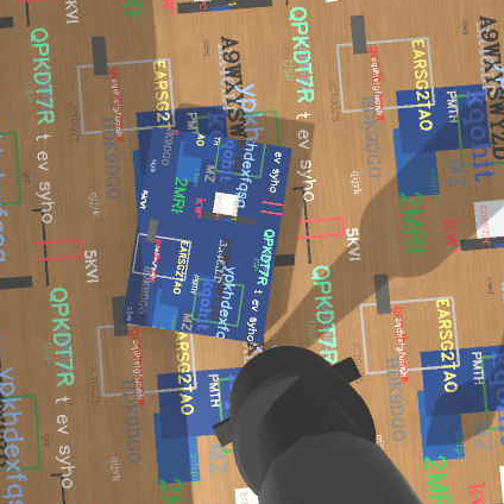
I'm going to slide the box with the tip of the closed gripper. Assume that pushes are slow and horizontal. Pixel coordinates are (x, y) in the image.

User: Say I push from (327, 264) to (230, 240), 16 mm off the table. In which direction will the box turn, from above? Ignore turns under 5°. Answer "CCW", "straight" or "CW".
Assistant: straight
